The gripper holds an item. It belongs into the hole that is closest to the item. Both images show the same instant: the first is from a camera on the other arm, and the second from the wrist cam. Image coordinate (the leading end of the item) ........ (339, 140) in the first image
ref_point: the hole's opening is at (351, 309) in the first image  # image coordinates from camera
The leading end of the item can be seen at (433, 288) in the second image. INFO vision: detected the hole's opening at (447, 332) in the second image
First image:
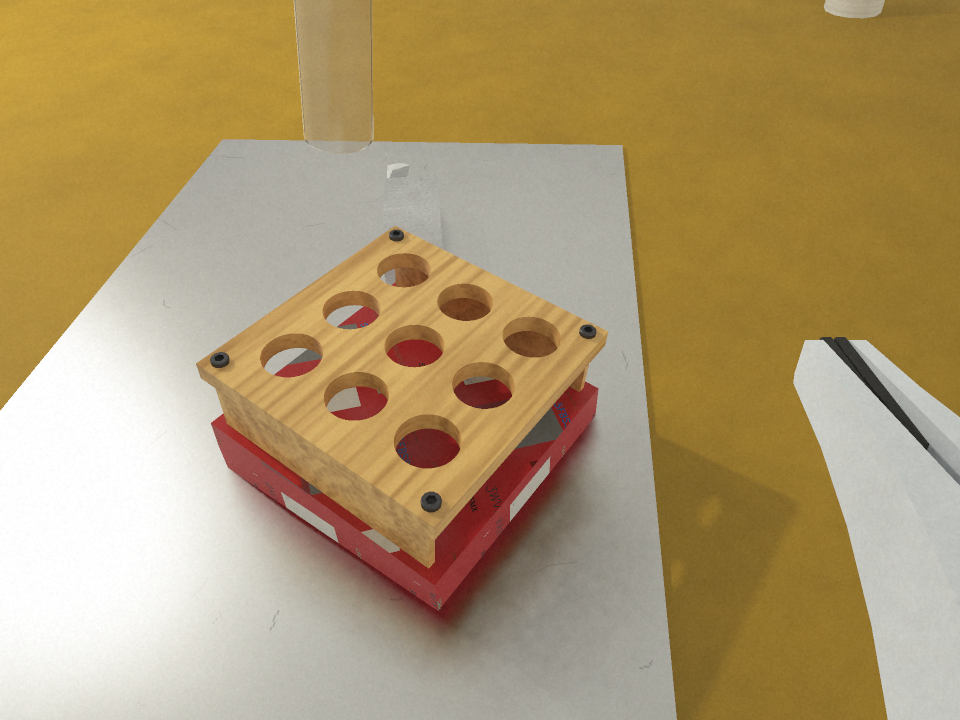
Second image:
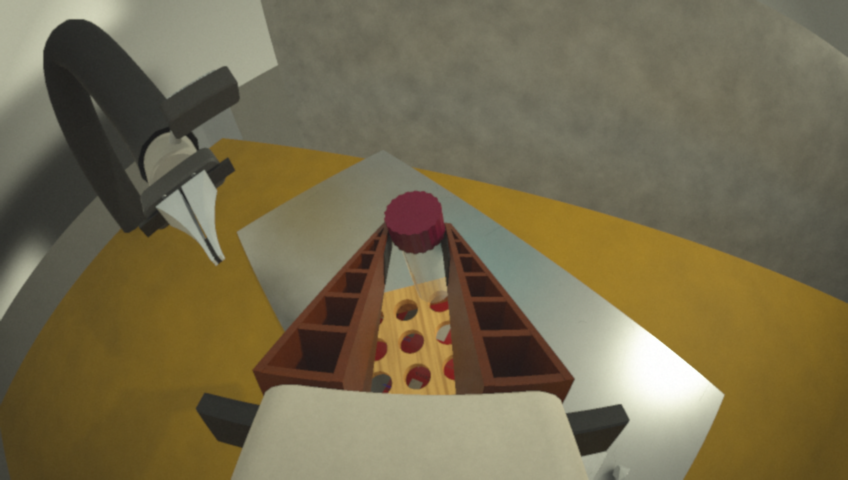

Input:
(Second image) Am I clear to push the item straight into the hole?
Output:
No. Tilt the item's rear end 6° farther from the camera, pivoting on its tip. Move the item 1.6 mm farther from the camera. Then push it straight in.
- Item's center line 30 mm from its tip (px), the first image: (334, 32)
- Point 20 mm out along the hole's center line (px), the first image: (347, 265)
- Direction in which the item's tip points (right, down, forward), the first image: [-0.09, 0.75, 0.65]
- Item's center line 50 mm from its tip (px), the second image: (419, 238)
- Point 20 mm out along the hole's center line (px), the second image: (444, 320)
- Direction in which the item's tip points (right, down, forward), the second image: [0.15, 0.59, 0.79]
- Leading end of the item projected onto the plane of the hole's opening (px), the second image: (448, 334)
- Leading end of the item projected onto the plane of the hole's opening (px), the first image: (355, 307)

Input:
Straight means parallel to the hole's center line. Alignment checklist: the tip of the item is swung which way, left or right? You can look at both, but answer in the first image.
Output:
left

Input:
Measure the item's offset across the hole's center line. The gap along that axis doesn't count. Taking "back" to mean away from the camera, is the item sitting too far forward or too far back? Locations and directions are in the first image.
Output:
too far back

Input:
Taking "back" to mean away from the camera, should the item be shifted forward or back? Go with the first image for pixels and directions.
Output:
forward
